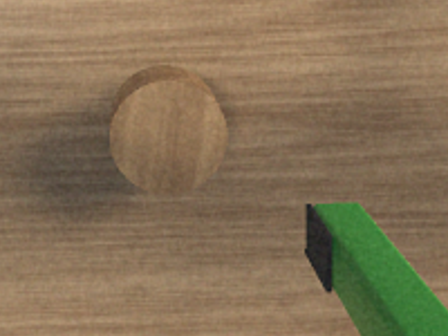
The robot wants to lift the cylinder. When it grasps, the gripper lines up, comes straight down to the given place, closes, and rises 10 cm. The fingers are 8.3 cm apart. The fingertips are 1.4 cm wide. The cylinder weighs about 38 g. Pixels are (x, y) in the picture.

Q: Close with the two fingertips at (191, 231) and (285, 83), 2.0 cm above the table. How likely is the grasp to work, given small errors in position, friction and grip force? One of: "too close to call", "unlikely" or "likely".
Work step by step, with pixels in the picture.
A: Way in: clear.
Between the pads: nothing. They close 0.2 cm to the side of it.
Answer: unlikely
